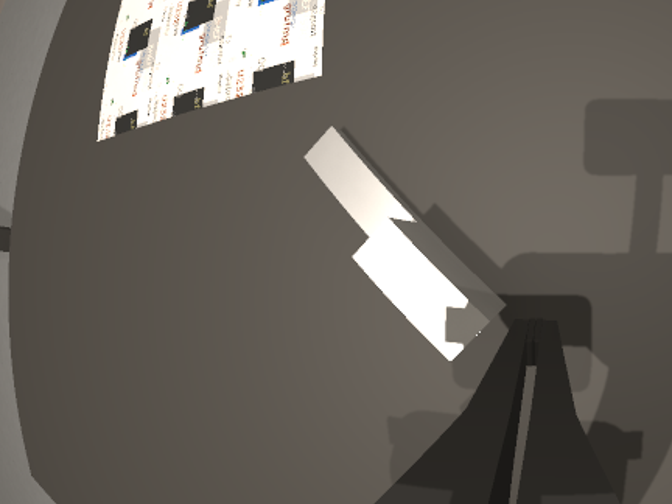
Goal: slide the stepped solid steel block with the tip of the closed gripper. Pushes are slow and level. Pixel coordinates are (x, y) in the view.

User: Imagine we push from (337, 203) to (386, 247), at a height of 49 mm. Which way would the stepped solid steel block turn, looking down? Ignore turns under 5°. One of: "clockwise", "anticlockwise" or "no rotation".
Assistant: no rotation
